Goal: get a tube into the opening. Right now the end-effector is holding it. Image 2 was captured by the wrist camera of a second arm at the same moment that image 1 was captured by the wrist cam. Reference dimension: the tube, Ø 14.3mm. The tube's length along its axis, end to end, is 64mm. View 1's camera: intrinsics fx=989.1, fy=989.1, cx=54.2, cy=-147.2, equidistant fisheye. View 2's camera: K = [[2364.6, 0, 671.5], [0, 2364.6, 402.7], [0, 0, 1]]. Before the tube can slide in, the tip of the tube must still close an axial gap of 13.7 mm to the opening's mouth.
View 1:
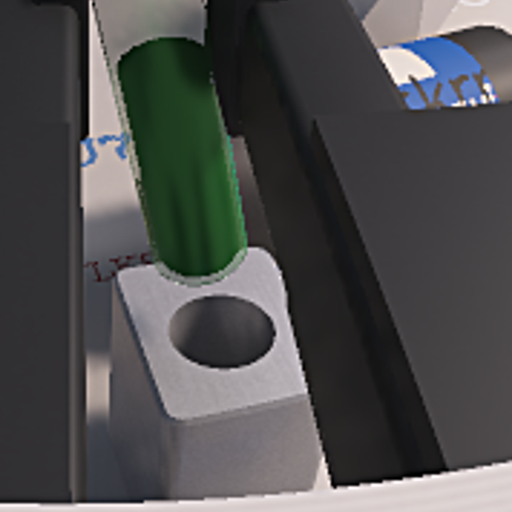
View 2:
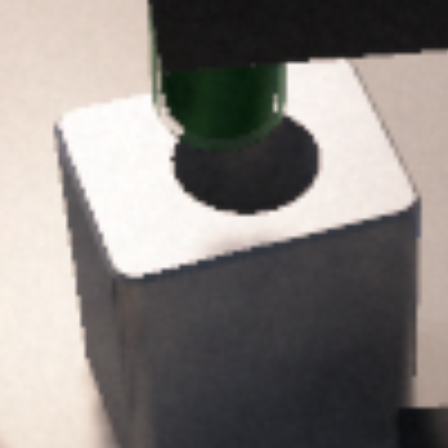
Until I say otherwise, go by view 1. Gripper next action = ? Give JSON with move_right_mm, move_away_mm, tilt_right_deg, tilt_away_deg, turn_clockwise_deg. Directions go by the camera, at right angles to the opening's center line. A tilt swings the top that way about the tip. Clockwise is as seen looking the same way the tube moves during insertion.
{"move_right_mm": 4.4, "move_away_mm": -2.1, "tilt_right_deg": 12, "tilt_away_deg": 3, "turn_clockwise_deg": 0}
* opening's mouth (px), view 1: (222, 330)
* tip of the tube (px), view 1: (200, 256)
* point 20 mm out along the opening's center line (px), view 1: (233, 235)
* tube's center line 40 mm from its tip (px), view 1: (155, 34)
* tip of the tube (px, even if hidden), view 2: (219, 100)
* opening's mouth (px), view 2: (246, 159)
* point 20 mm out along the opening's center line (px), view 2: (239, 31)
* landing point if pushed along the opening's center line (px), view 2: (224, 187)
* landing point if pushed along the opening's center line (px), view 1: (195, 319)
